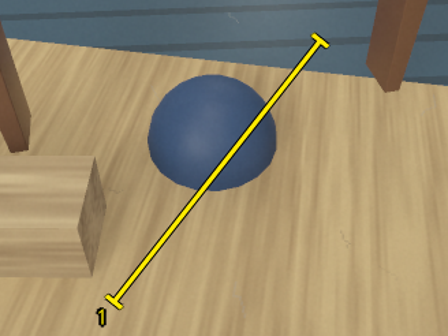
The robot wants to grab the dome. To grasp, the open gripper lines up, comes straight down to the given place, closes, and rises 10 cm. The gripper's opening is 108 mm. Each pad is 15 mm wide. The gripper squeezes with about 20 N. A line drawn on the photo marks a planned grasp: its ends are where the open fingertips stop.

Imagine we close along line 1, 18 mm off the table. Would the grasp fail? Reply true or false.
true
